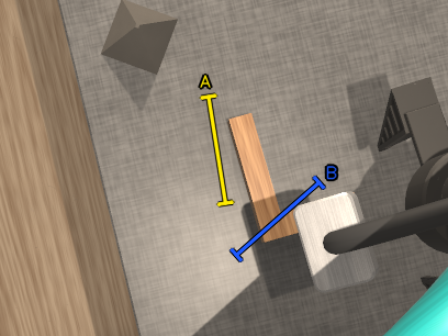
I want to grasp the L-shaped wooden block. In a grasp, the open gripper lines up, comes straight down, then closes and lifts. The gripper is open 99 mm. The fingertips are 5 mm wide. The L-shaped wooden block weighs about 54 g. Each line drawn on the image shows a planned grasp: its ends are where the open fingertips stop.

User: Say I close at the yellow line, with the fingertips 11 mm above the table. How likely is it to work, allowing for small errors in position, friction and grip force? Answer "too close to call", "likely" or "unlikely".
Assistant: unlikely
